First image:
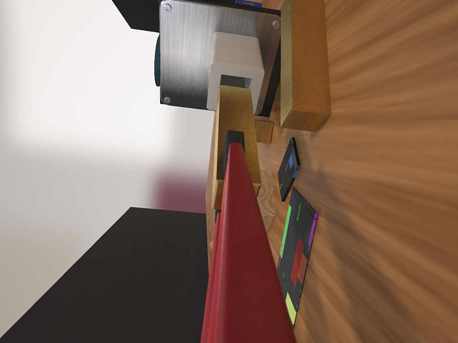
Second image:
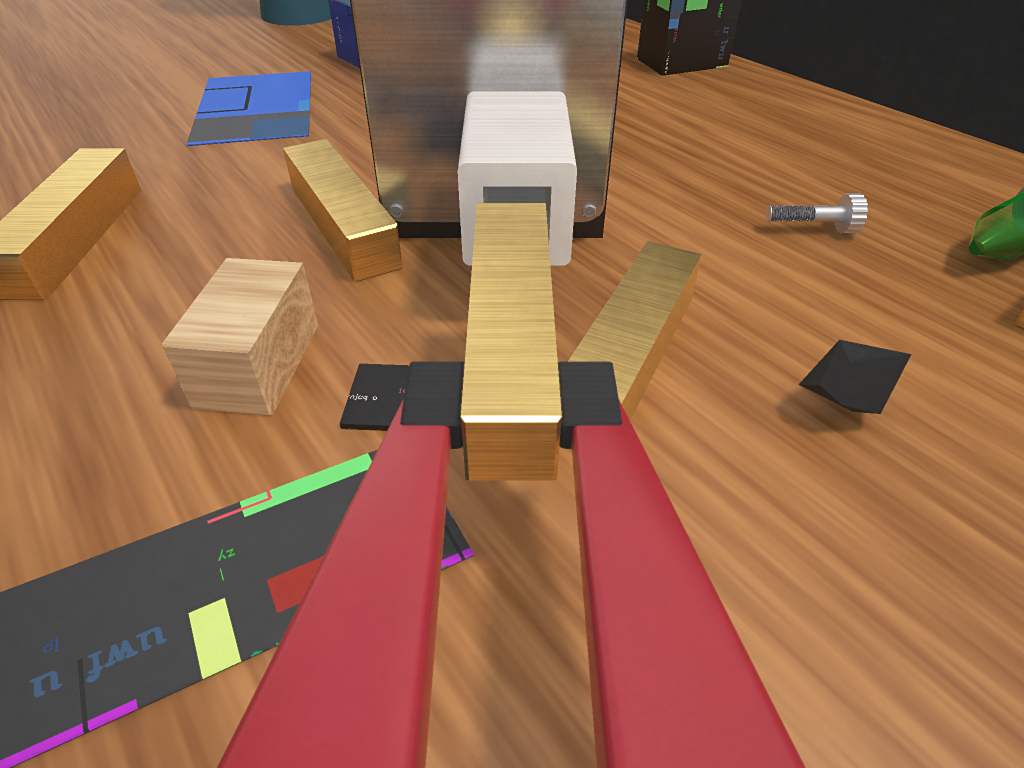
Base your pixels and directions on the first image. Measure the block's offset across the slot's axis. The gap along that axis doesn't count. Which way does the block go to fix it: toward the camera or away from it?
Toward the camera, 1.5 mm.

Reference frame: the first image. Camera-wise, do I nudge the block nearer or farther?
nearer

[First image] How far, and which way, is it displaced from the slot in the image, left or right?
0.7 mm left

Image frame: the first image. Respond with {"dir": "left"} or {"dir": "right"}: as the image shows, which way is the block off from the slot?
{"dir": "left"}

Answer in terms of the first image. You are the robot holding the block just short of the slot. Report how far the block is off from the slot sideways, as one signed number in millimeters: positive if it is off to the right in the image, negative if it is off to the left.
-0.7 mm
